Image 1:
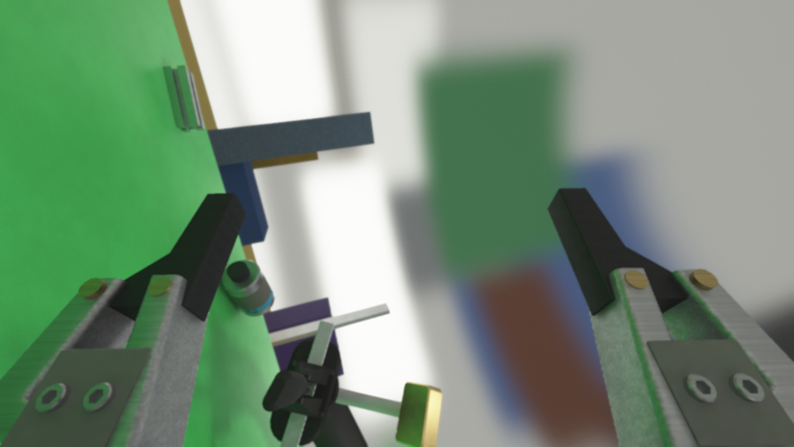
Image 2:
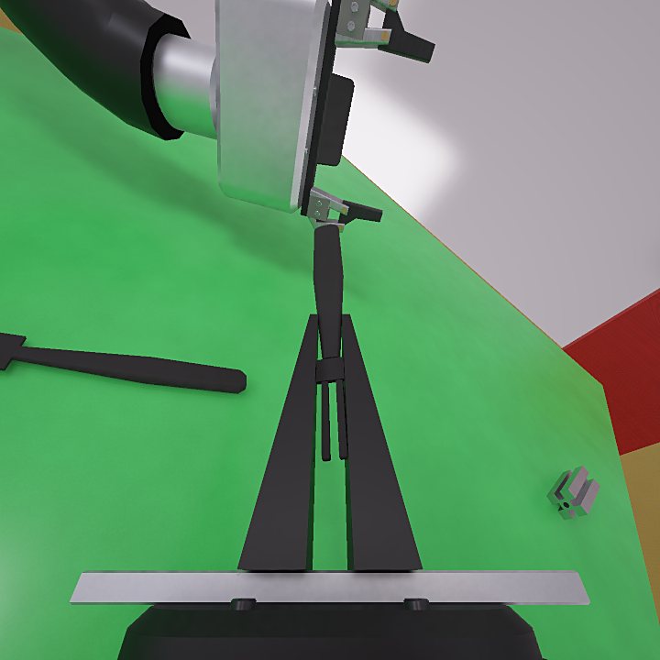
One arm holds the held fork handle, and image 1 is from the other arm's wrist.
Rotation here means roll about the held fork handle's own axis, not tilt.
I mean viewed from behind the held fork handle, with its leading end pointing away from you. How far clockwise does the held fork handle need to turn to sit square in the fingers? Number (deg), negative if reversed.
10
